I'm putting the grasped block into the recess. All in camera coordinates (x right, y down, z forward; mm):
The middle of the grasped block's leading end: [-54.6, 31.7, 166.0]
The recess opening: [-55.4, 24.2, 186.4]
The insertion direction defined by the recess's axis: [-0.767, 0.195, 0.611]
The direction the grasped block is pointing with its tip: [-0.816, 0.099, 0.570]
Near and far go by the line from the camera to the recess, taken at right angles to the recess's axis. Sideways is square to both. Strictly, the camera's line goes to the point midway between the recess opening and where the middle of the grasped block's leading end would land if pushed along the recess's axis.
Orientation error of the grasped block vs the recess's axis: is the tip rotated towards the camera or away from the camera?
Towards
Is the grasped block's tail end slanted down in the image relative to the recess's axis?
Yes
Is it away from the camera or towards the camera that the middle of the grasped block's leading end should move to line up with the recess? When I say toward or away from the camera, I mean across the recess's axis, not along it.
Away
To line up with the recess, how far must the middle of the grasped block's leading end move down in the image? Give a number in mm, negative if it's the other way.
-9.6
